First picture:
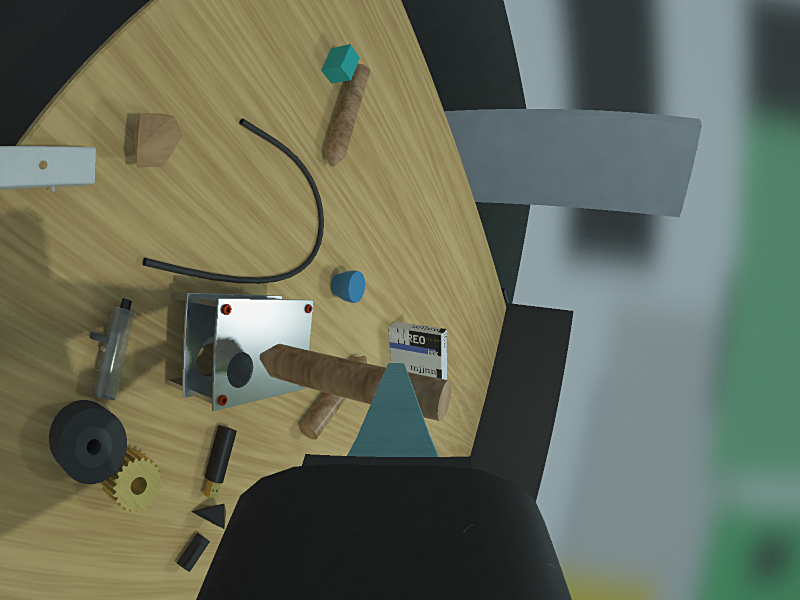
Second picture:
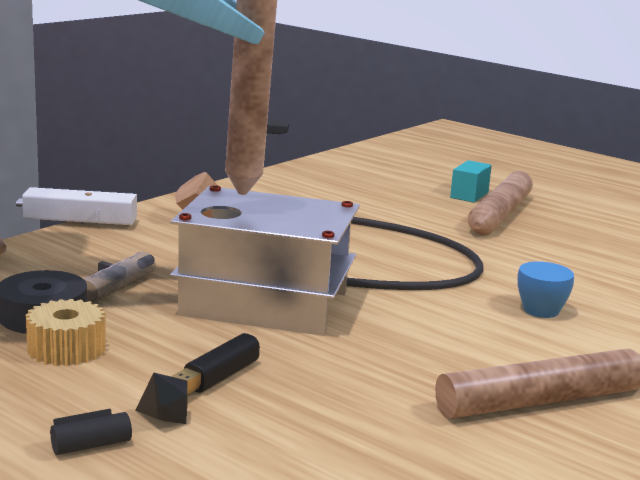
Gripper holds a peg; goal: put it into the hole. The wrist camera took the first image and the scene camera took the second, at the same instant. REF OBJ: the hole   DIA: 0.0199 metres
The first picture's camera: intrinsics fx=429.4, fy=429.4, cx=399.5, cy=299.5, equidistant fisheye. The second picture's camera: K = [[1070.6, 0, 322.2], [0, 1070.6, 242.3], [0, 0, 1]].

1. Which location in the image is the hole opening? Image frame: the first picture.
x=240, y=370

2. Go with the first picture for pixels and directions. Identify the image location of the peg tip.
x=261, y=356

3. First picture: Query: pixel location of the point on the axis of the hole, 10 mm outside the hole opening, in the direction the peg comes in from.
x=253, y=374

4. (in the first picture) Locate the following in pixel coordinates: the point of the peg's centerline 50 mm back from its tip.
x=340, y=376

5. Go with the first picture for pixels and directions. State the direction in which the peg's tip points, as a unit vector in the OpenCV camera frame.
[-0.91, -0.13, 0.39]

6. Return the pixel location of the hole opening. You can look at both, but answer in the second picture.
x=221, y=212

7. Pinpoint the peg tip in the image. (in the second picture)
x=242, y=193

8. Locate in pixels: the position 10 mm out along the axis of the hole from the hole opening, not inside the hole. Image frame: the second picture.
x=221, y=192

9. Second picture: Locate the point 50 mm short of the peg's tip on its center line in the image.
x=250, y=92

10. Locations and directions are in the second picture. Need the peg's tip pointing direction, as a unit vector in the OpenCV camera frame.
[-0.10, 0.93, 0.37]

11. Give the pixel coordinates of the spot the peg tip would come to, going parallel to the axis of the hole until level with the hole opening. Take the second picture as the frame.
x=242, y=209

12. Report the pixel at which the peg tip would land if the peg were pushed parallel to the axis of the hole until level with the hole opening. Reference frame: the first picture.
x=251, y=353

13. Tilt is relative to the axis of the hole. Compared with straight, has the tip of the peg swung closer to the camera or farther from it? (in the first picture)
closer

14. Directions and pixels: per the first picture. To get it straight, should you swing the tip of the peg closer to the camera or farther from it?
farther

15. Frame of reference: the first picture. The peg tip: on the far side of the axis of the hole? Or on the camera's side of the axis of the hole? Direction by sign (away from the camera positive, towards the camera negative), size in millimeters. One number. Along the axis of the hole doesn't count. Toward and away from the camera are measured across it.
5

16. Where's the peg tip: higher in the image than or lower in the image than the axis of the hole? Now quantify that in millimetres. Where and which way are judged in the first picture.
higher, 10 mm

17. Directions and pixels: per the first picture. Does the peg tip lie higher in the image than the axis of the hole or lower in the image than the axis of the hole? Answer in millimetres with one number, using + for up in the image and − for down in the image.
10
